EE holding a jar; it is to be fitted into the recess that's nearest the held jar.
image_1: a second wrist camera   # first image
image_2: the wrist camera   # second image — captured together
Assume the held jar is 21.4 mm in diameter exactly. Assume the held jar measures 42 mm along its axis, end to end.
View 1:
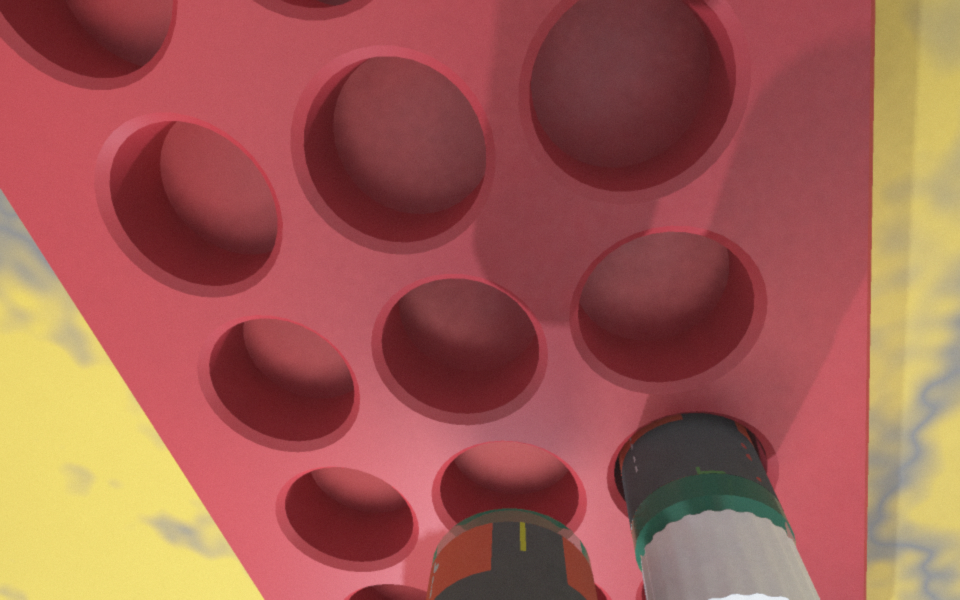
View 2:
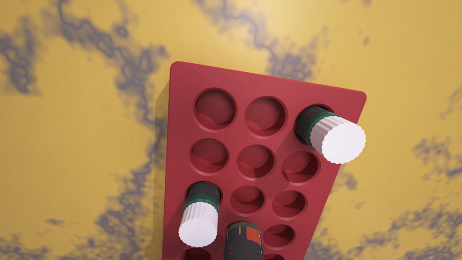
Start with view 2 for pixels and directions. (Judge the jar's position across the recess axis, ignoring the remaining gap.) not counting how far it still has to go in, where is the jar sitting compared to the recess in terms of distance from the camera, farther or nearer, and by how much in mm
farther, 6 mm

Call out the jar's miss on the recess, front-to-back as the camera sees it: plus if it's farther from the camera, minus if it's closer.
+6 mm

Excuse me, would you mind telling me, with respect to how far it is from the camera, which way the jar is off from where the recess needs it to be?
Too far from the camera

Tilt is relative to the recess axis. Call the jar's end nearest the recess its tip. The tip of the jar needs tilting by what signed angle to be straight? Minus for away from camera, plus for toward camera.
-4°

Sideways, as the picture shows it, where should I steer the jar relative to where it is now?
Further right

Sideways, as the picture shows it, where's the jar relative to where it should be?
Too far left

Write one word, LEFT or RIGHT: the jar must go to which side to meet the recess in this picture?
RIGHT

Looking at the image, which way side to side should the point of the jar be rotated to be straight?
Left

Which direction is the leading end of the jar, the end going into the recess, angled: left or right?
right

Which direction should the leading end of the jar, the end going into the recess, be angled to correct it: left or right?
left
